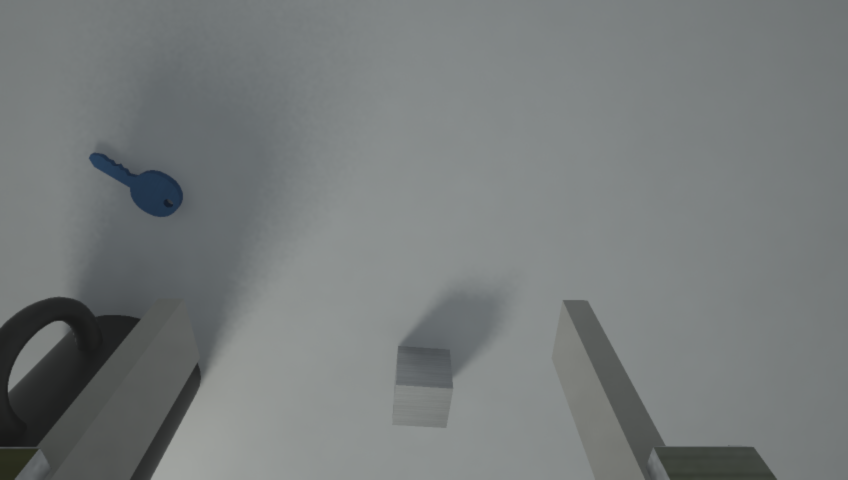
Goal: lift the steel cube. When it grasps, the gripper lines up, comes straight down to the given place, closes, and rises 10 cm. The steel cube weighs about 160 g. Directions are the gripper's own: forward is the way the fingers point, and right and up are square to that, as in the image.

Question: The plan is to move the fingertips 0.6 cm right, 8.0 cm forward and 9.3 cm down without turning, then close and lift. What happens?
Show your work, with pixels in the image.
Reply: Open fingertips: (311, 370) and (498, 370)
Their height above the table: 1.2 cm
Way in: clear.
The fingers overlap it by 1.5 cm from their tips.
Width at the pads: 2.7 cm
Once gripped, the pads press on it head-on.
Weight: about 160 g
Center of mass: (421, 386), 0.9 cm horizontally from the middle of where it's gripped
The pads can hold that.
Answer: It's held firmly, and lifts cleanly.
